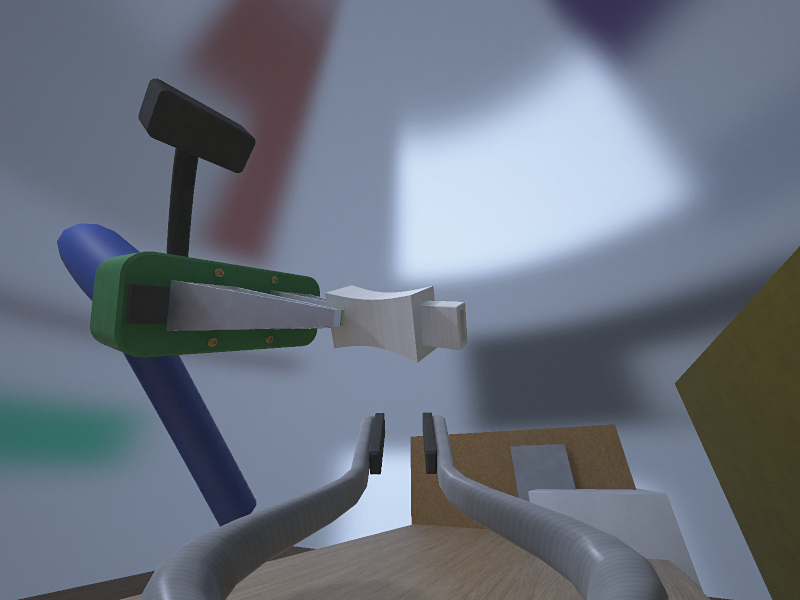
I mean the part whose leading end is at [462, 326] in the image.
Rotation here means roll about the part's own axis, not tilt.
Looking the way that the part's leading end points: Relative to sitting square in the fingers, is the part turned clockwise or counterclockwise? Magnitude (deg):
17 degrees clockwise
